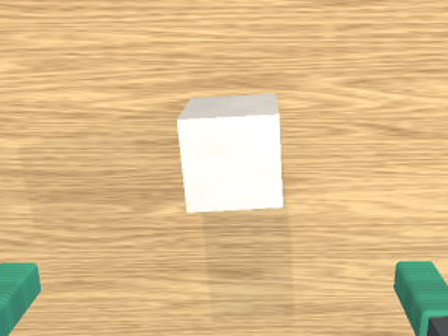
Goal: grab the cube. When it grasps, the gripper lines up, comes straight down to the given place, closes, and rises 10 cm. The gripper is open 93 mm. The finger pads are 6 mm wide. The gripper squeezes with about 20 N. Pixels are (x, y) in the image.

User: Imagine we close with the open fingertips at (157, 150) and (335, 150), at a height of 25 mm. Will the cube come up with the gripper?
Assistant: Yes.
